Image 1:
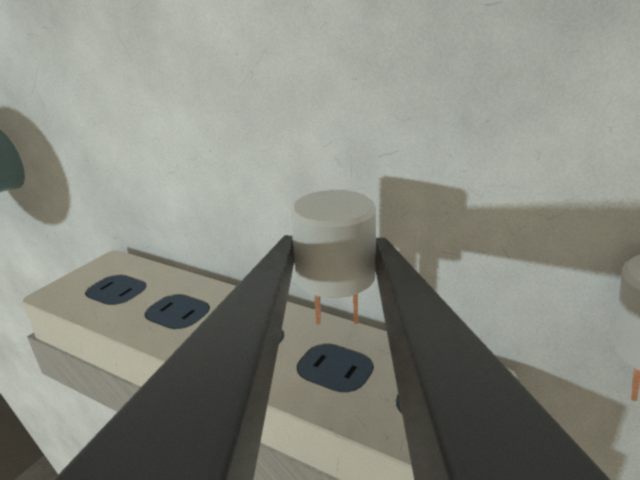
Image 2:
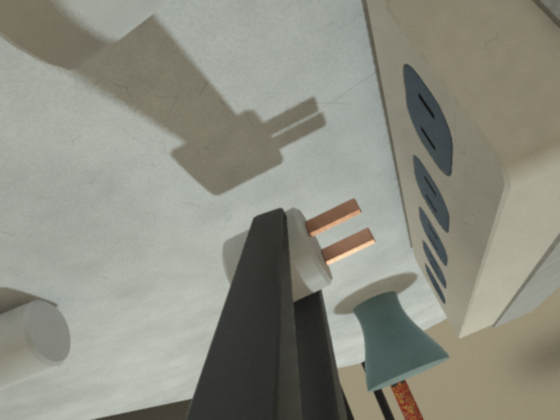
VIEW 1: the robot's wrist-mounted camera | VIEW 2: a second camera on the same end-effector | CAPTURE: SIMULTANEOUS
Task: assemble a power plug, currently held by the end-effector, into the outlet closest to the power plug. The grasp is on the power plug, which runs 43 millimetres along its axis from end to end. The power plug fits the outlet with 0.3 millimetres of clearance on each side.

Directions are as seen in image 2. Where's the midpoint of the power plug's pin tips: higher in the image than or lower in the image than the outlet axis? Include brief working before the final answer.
Leading end at [365, 220], outlet at [430, 194]
Gap along the axis ≈ 20.4 mm
Pushed straight in, it lands at [428, 190]
Its miss has a component of 5.4 px up in the image
Scale that way ≈ 3.4 px/mm
Offset = 5.4 / 3.4 = 1.6 mm
Answer: higher
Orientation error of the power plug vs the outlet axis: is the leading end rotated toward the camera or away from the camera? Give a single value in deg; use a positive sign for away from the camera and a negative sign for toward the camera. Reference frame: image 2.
0
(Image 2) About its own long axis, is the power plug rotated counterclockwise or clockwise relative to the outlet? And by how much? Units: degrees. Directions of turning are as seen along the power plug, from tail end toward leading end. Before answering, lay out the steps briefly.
Across its leading end, its midline runs from [357, 203] to [372, 236]
Matched to the outlet, that would run from [361, 211] to [368, 228]
So it's rolled about 28° counterclockwise
Answer: 28 degrees counterclockwise
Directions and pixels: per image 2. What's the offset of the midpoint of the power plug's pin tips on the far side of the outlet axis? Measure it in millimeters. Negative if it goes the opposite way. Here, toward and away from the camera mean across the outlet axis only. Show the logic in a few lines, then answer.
Image 2: leading end at [365, 220], outlet at [430, 194]
Image 1: leading end at [337, 319], outlet at [335, 366]
Let g be the gap along the axis, d the offset away from image 2's camera, and s the offset downward in image 2
s ≈ -1.6 mm
In image 2 it looks 20.0 mm out along the axis: 0.98 g + 0.17 d = 20.0
In image 1 it looks 1.5 mm across the axis (right is positive): -0.61 d - 0.79 s = 1.5
Solving: g = 20.5 mm, d = -0.4 mm
Answer: -0.4
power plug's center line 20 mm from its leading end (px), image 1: [335, 269]
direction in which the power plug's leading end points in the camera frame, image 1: [0.04, 0.88, 0.48]
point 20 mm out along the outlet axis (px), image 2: [368, 224]
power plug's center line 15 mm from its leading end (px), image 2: [320, 241]
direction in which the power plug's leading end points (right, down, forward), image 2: [0.89, -0.44, -0.13]
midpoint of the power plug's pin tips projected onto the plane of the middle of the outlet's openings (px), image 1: [339, 364]
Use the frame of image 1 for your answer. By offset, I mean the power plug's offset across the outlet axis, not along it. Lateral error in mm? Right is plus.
1.5 mm
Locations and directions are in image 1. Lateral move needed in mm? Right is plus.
-1.5 mm
